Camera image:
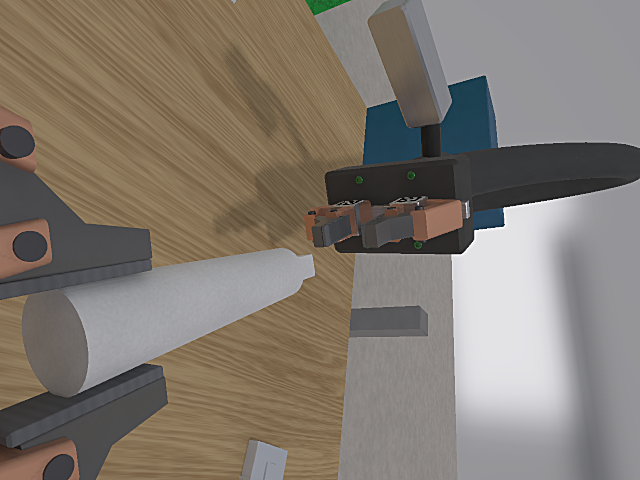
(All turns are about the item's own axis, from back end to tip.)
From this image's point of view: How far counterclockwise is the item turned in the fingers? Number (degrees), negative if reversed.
5
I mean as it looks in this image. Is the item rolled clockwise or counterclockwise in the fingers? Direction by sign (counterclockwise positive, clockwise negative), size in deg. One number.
5
